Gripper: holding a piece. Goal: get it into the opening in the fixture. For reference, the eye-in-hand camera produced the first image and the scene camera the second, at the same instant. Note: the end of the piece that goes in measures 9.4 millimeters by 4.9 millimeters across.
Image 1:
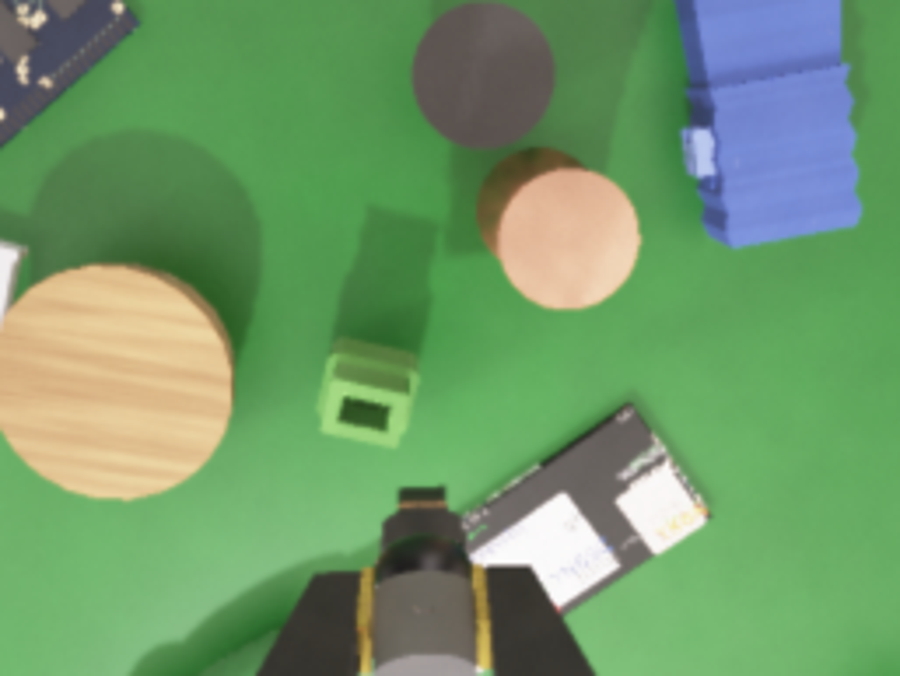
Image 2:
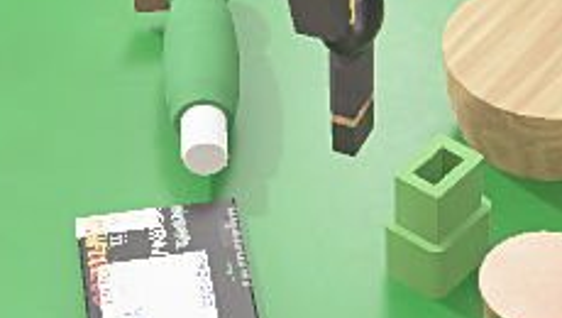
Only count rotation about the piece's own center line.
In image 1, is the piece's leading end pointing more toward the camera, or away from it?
away
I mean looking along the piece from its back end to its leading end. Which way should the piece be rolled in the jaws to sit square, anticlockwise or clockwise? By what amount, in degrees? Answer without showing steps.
0 degrees
